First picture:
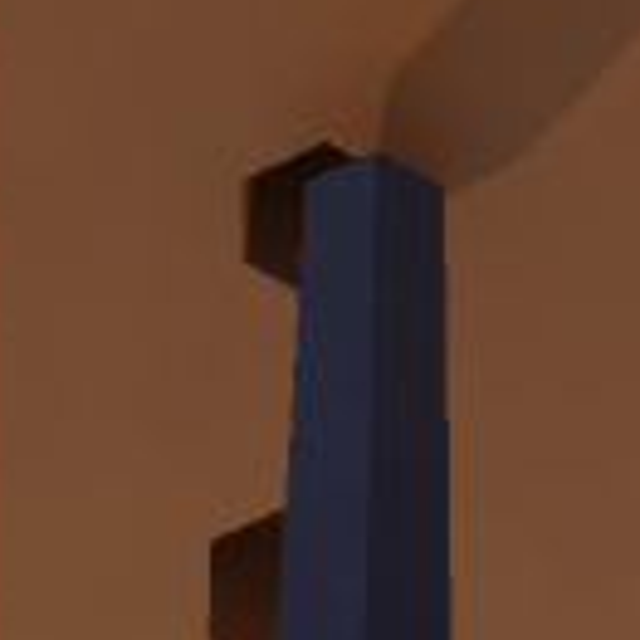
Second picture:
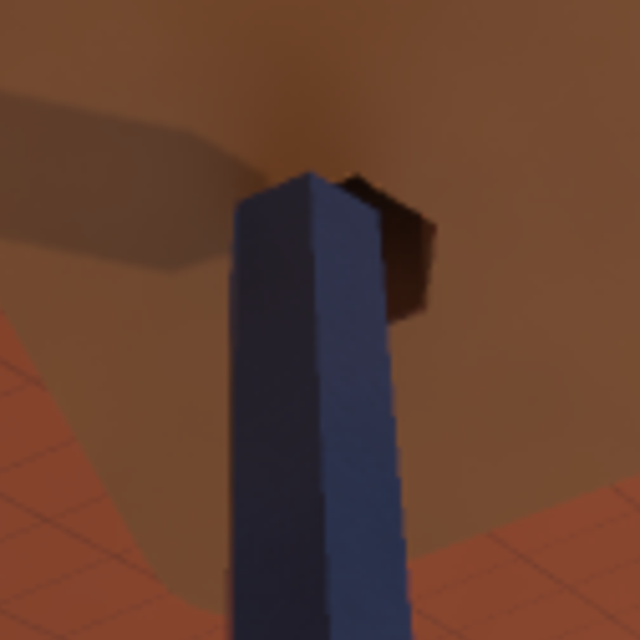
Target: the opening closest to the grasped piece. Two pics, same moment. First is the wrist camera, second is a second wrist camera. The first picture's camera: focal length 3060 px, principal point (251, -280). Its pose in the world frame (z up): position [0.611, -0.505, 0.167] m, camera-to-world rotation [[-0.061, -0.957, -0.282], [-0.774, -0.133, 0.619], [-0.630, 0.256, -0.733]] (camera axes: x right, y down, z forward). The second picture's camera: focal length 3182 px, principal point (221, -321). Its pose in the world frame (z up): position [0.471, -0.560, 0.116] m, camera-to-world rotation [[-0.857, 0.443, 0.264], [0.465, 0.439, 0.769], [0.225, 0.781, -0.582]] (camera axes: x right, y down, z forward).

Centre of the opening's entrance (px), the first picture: (324, 223)
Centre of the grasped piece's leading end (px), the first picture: (374, 219)
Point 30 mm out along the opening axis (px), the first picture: (312, 511)
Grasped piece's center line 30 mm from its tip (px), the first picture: (366, 530)
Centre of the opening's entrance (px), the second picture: (346, 260)
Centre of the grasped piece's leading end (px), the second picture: (303, 243)
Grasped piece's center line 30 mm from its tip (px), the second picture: (314, 546)
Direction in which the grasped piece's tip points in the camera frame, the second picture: [0.01, -0.33, 0.94]
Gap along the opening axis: 1.8 mm
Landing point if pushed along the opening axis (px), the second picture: (304, 228)
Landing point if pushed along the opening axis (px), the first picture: (374, 205)
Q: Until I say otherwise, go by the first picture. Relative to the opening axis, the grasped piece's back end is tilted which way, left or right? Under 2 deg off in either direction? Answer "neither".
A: neither
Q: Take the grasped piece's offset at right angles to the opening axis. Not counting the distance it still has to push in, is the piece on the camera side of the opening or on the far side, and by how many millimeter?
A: On the camera side, 1.4 mm.
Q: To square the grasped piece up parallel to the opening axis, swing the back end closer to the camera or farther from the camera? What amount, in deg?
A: Closer, 2 deg
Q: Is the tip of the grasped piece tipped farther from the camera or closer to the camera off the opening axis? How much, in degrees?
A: Closer, 2 deg
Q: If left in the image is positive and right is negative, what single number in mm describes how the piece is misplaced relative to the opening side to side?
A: -3.0 mm
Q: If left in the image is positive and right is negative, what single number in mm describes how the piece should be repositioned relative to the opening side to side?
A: +3.0 mm
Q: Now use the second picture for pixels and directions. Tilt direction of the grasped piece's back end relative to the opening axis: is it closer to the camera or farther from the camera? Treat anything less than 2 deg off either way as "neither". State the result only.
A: neither
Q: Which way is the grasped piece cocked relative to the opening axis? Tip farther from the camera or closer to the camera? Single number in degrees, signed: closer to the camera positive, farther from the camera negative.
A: -1
